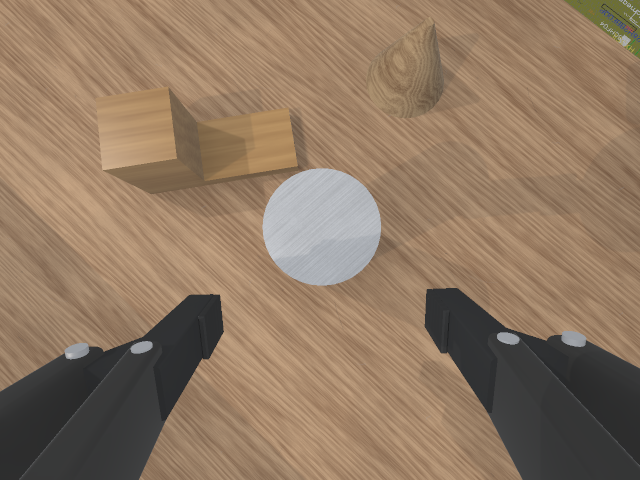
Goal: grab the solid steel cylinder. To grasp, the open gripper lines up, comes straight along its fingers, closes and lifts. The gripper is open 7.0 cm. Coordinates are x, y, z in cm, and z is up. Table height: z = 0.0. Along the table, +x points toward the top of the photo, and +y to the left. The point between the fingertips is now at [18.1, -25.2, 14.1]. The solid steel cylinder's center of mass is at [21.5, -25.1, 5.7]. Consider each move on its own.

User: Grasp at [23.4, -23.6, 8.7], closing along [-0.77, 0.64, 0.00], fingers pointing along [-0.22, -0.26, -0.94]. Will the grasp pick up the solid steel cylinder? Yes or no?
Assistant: No

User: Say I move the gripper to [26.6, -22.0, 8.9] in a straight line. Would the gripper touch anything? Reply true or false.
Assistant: true

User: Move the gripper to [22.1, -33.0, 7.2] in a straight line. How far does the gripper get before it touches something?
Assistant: About 4.2 cm

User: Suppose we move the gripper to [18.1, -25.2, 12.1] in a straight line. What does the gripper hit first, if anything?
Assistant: Nothing

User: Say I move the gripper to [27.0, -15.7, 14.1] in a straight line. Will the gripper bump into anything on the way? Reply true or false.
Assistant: false
